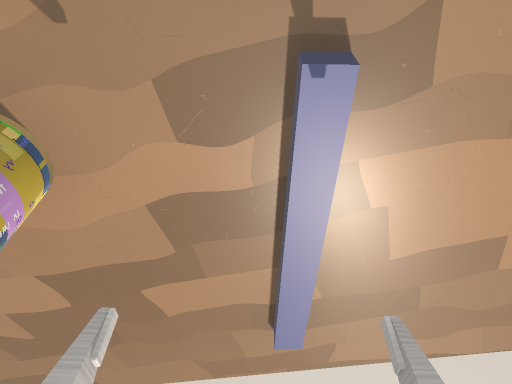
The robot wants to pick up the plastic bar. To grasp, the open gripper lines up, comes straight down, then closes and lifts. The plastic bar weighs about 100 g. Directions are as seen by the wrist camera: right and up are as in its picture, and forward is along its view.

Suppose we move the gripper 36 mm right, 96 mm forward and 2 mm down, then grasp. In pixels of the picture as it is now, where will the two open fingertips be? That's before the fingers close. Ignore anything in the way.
(230, 264) and (382, 268)

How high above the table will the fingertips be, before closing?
25 mm

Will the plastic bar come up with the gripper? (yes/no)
no
